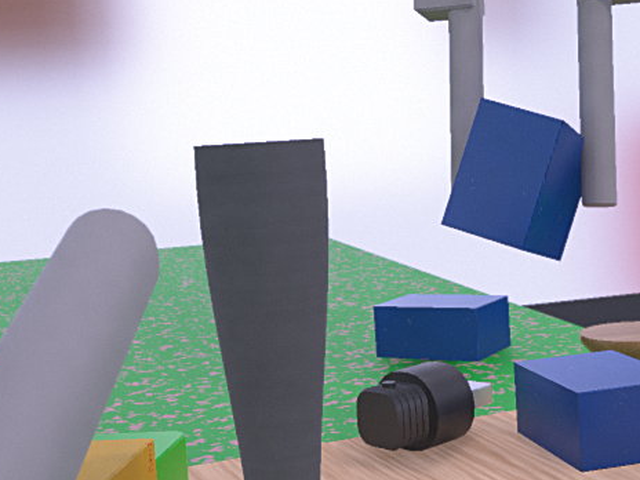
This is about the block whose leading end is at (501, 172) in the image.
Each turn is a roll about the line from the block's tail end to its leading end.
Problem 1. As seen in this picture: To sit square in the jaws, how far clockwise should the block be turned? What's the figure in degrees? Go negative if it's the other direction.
-19
